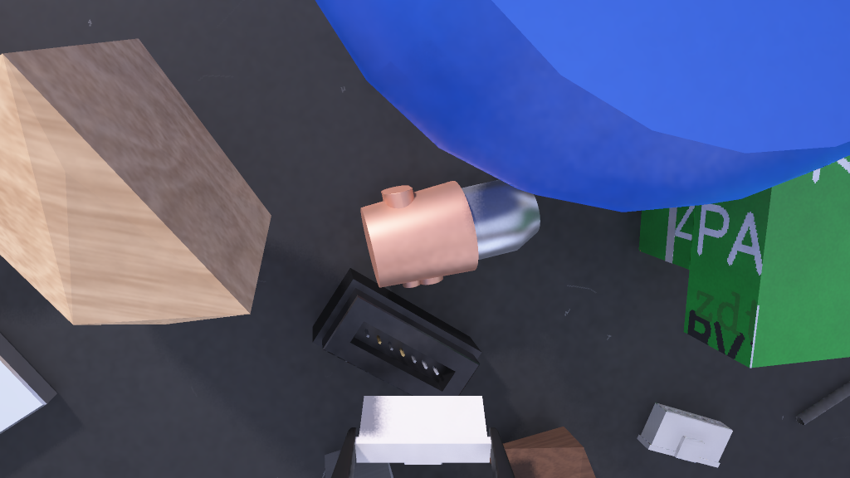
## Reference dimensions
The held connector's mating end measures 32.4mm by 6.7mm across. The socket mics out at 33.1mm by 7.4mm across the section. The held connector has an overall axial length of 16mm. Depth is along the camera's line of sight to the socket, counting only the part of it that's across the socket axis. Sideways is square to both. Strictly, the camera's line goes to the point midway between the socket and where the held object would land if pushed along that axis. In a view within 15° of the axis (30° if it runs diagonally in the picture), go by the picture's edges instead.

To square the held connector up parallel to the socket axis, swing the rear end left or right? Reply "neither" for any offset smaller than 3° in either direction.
right
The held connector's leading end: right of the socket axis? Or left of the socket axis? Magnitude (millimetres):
0.0 mm
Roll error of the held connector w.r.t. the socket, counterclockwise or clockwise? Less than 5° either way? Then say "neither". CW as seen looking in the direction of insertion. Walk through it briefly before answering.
Across its leading end, its midline runs from [364, 403] to [481, 403]
Matched to the socket, that would run from [374, 378] to [469, 426]
So it's rolled about 35° counterclockwise
Answer: counterclockwise
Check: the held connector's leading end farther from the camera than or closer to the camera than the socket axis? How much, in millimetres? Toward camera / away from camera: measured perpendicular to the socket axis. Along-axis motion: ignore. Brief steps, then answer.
Leading end at [423, 403], socket at [404, 357]
Gap along the axis ≈ 13.0 mm
Pushed straight in, it lands at [414, 382]
Its miss has a component of 26.9 px farther from the camera
Scale that way ≈ 3.04 px/mm
Offset = 26.9 / 3.04 = 8.8 mm
Answer: 8.8 mm farther
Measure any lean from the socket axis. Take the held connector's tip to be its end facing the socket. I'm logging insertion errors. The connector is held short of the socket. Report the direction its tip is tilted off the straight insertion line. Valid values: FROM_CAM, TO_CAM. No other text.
TO_CAM
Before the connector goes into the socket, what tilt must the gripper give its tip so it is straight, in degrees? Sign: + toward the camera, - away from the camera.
-14°
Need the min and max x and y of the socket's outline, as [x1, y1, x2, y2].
[350, 321, 455, 391]
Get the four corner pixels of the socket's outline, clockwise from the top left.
[363, 321], [455, 371], [442, 391], [350, 342]
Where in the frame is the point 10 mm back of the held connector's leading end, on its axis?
[423, 433]
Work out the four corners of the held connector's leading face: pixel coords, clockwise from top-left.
[364, 395], [482, 395], [480, 412], [365, 412]
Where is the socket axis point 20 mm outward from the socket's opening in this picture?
[417, 389]
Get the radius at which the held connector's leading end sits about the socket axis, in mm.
8.8
